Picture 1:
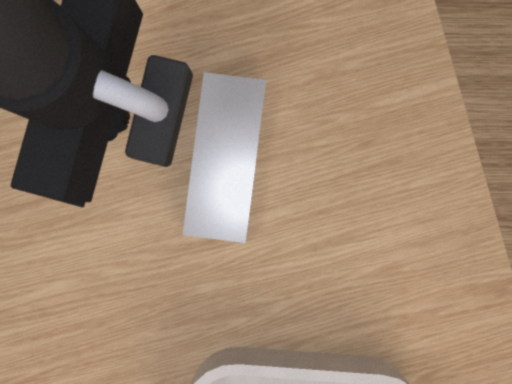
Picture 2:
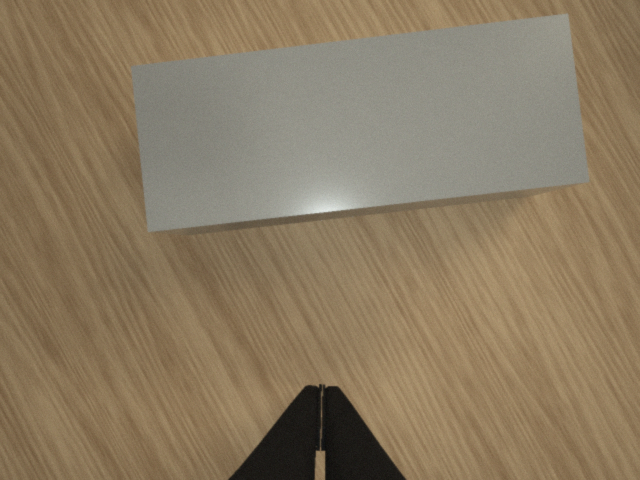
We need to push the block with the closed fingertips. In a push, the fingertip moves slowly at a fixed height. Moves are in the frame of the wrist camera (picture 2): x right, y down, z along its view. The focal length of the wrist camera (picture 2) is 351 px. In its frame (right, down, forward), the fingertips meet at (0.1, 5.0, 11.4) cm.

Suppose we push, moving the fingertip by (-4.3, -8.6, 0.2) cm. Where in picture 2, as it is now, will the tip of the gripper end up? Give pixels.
(194, 130)

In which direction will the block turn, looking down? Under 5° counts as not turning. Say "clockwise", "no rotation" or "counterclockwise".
clockwise
